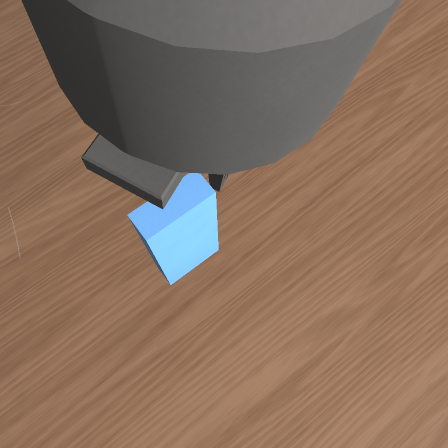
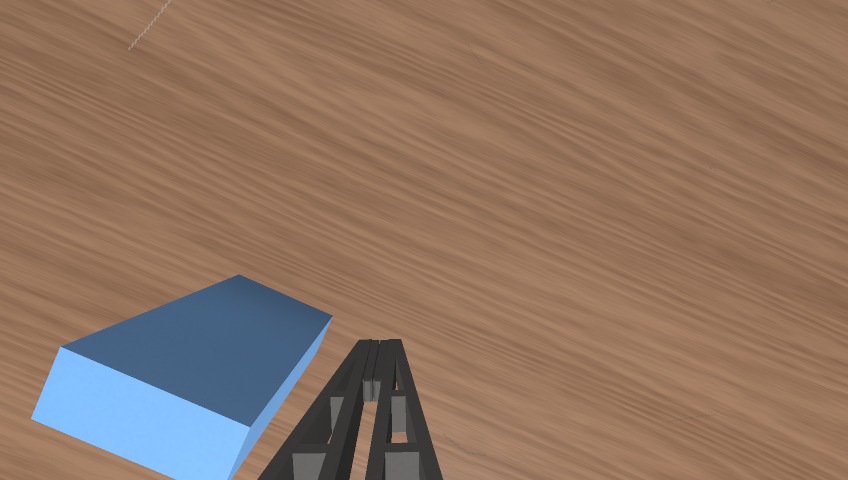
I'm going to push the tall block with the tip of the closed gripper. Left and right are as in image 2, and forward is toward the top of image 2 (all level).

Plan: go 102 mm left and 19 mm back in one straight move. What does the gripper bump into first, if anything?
The tall block
